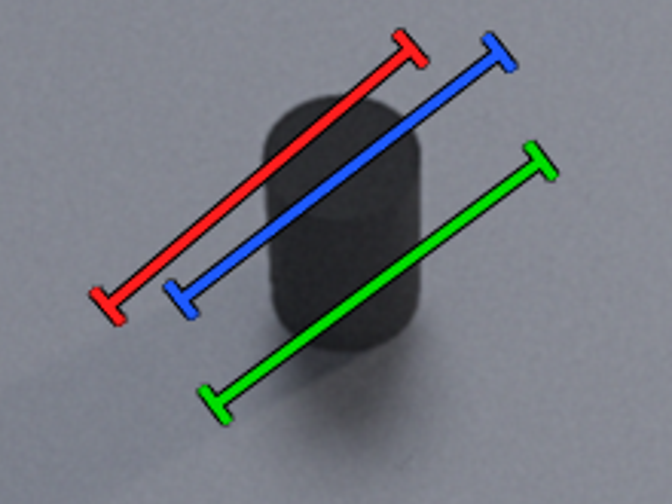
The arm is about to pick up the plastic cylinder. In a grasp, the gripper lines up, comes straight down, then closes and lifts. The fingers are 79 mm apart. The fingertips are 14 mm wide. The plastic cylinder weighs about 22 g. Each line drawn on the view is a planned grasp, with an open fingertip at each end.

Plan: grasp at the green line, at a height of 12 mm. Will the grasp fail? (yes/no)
no
